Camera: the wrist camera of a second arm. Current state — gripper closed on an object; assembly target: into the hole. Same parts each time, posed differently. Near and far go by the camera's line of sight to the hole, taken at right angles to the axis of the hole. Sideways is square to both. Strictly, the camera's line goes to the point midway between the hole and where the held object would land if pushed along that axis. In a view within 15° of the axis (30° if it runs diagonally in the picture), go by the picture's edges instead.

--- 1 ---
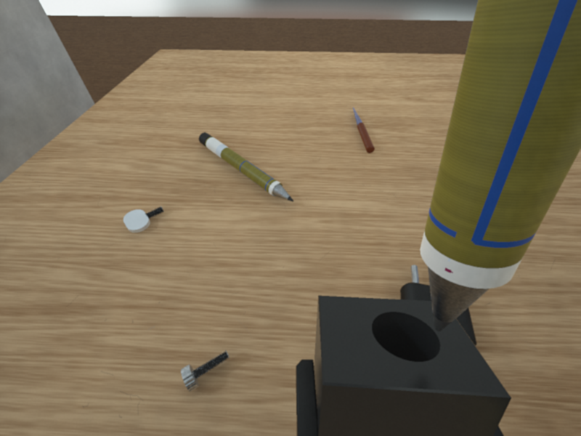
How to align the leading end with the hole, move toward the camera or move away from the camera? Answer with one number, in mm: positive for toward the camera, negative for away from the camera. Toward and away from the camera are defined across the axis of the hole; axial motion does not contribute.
-3

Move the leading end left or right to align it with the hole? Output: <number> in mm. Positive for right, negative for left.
-6

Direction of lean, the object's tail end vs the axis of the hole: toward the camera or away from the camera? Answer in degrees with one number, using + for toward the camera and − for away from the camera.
+14

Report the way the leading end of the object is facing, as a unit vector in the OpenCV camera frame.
[0.10, 0.82, 0.57]

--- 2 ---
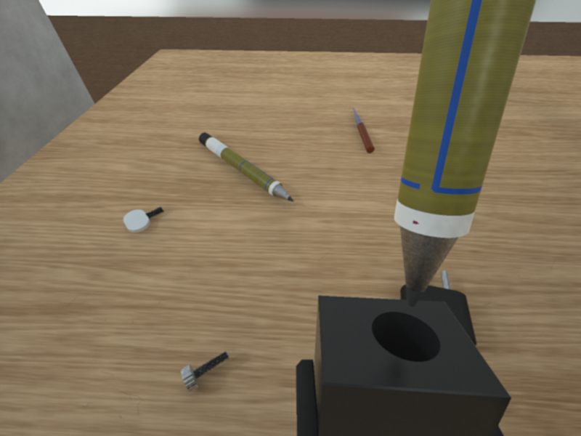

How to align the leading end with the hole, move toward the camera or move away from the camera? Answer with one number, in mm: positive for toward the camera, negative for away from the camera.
0

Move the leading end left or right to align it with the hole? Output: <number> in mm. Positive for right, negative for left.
0

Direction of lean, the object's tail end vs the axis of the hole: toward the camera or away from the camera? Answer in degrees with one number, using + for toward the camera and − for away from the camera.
0

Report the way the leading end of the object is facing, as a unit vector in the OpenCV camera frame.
[-0.01, 0.92, 0.38]

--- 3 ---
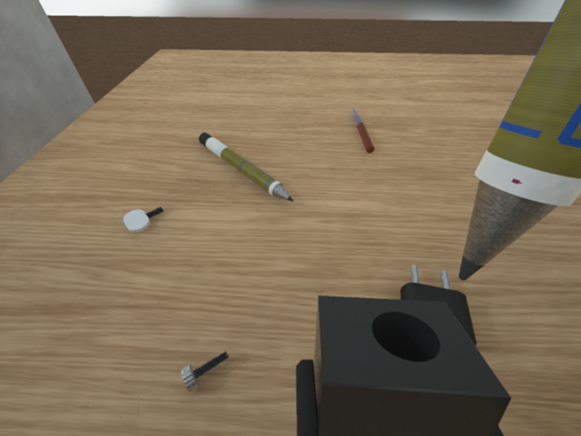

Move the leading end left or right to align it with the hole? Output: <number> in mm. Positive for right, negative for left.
-8

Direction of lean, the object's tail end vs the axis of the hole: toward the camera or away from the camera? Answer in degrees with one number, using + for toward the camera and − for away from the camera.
+2

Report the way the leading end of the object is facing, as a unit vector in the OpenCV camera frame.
[-0.15, 0.85, 0.50]

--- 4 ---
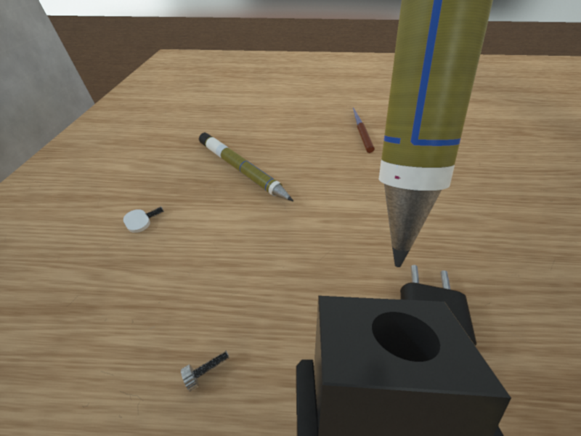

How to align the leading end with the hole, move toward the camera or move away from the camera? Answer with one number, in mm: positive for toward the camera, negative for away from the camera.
+3

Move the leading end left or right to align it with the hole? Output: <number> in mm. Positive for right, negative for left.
+4

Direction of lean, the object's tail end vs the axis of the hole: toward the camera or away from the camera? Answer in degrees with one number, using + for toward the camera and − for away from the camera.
0

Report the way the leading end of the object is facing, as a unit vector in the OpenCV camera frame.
[0.00, 0.92, 0.38]

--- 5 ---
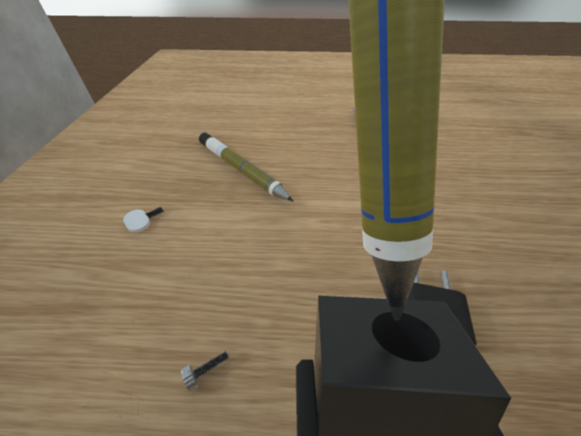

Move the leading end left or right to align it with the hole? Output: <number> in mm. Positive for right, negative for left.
+2

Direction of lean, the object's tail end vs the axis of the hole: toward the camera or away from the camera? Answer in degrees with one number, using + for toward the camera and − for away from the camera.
+5

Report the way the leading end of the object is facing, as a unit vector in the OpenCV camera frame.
[0.16, 0.91, 0.38]

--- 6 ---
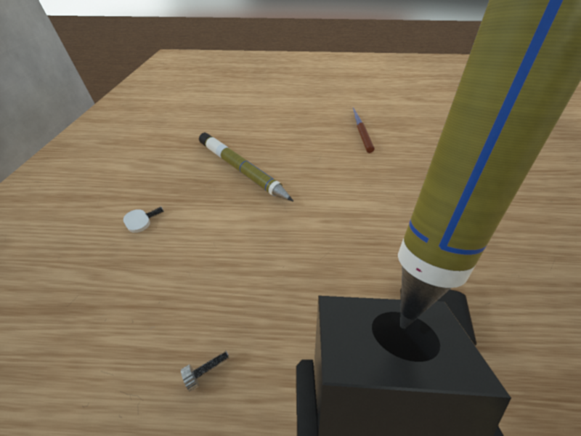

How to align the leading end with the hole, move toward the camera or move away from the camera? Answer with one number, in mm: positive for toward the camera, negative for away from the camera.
+2

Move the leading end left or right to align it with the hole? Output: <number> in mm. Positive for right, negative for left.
+1

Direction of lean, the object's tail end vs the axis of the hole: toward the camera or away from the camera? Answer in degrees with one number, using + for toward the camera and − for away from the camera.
+6

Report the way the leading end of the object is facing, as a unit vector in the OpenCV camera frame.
[-0.07, 0.85, 0.52]

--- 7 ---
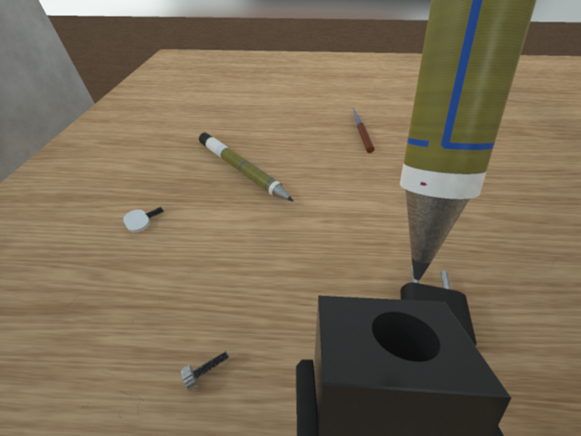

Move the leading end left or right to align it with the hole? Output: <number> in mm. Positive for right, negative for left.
0

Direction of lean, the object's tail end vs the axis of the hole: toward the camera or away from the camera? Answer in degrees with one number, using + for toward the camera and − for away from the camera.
0

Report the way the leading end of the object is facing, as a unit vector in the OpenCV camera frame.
[-0.01, 0.93, 0.38]

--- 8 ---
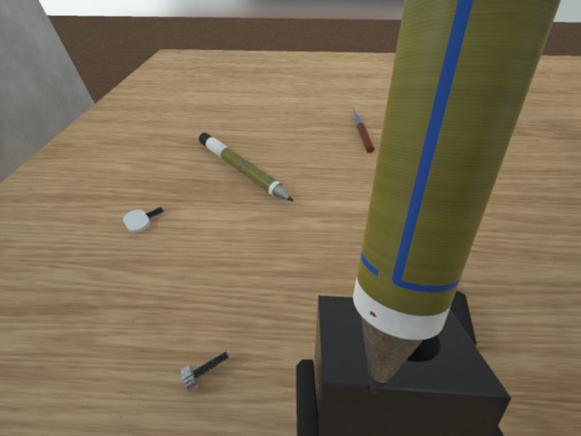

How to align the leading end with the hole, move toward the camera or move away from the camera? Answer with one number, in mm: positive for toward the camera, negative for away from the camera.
-18

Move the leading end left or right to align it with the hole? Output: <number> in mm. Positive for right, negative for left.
+3

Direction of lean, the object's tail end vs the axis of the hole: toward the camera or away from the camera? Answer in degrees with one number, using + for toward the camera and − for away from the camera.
0

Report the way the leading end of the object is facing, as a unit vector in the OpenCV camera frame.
[-0.05, 0.92, 0.40]
